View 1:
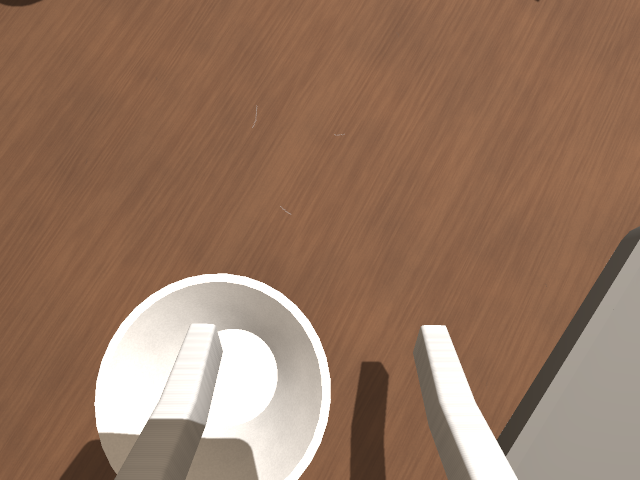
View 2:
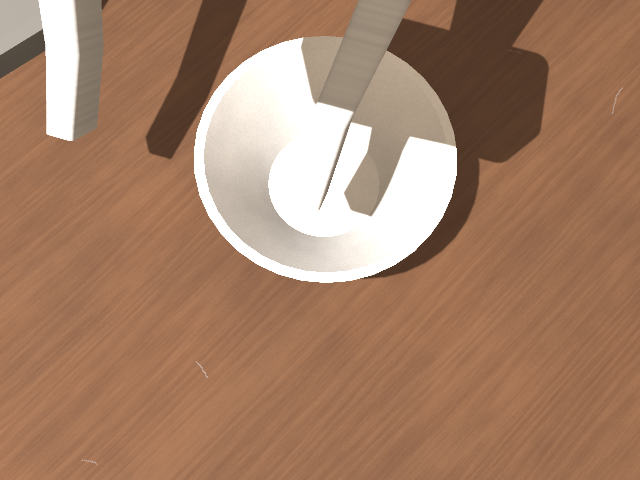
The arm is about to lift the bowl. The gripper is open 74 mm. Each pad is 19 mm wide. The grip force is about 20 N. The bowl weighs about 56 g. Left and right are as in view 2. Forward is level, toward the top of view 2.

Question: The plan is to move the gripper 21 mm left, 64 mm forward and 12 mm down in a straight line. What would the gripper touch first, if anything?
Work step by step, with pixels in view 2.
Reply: Path of the gripper's tip: [189, 163] to [148, 14]
Height above the table: 48 mm to 35 mm
After 51 mm, a finger hits the bowl at [268, 57].
Answer: The bowl
